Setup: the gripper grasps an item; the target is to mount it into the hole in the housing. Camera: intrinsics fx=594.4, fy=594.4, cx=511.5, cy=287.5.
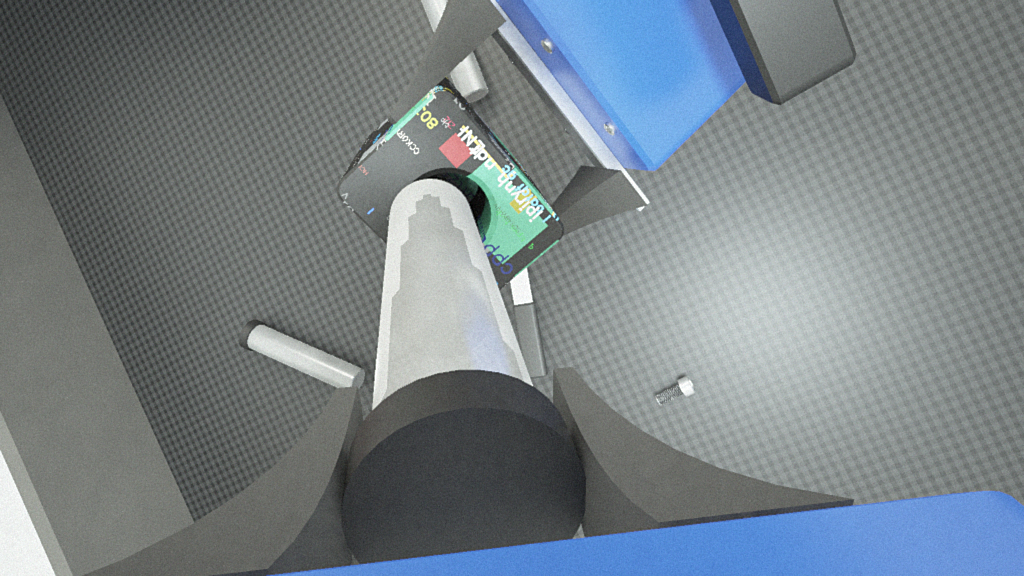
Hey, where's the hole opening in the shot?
[448, 216]
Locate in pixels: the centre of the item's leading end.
[430, 218]
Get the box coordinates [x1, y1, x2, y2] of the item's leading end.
[394, 182, 466, 252]
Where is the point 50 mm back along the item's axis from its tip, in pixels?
[438, 277]
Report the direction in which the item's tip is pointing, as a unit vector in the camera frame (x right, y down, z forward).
[-0.16, -0.39, 0.90]
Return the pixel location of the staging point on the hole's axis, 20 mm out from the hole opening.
[450, 235]
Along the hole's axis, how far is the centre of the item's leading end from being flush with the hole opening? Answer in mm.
1 mm
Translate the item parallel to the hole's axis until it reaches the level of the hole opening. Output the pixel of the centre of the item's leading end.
[430, 217]
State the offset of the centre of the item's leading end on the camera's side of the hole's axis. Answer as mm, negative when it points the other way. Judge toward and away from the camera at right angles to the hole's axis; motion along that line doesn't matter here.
0
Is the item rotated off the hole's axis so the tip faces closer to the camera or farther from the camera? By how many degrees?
Closer, 1 degree
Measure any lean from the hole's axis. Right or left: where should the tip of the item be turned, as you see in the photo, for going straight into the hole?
right
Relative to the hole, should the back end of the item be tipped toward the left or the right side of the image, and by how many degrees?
Toward the left side, 2 degrees
